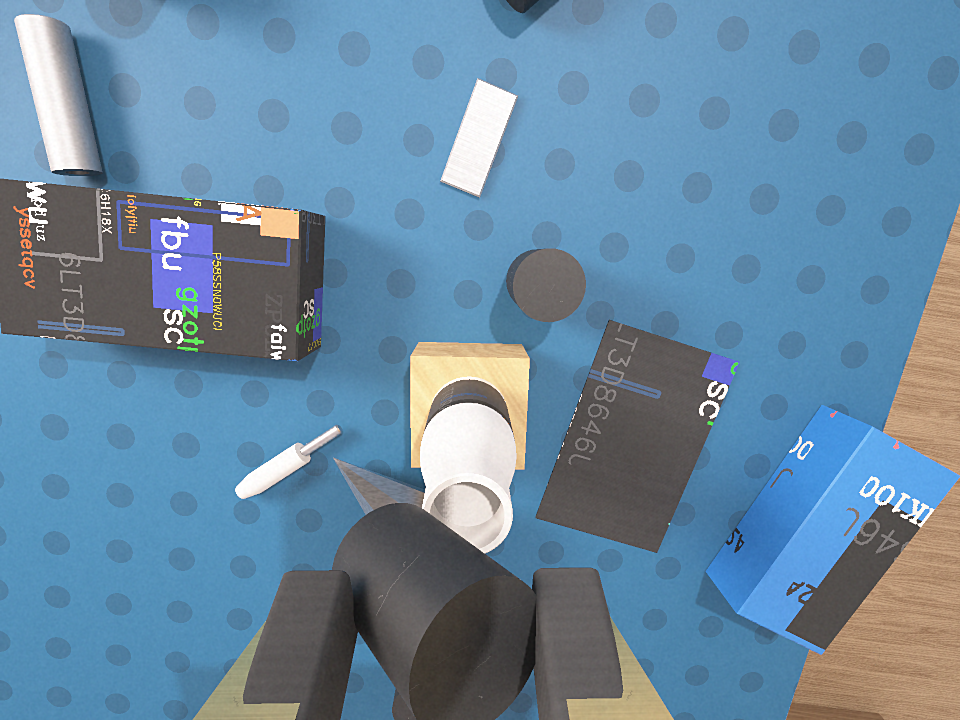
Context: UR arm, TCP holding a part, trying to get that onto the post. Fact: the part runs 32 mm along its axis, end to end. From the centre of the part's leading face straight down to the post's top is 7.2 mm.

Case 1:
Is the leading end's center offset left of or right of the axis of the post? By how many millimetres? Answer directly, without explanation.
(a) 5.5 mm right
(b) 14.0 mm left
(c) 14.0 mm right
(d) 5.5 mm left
b

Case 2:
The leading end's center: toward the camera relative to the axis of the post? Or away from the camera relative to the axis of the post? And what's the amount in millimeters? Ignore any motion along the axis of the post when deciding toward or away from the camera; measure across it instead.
Away, 7.3 mm

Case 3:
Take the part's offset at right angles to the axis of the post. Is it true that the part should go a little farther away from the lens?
No

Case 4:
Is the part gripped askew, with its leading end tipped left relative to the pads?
Yes

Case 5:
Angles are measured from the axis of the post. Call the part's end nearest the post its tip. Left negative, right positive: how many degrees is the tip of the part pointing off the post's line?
-32°

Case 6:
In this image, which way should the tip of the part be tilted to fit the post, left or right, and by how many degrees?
Right, 32 degrees

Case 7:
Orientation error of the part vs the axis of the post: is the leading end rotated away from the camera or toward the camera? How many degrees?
Away, 11°

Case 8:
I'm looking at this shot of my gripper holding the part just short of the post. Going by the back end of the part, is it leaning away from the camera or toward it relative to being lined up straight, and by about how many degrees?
Toward the camera, 11°

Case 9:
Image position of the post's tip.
(467, 516)

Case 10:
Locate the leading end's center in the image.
(389, 560)

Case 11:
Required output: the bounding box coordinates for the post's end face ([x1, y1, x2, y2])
[421, 474, 512, 557]

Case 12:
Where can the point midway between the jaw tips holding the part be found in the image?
(443, 599)

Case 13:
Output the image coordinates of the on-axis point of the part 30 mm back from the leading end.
(474, 648)

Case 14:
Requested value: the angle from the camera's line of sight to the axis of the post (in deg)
29°

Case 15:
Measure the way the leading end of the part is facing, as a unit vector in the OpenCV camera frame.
[-0.56, -0.09, 0.82]

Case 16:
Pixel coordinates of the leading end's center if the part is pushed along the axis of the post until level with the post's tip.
(394, 539)

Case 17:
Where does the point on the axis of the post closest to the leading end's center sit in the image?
(466, 535)

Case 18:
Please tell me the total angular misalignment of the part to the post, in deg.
33°
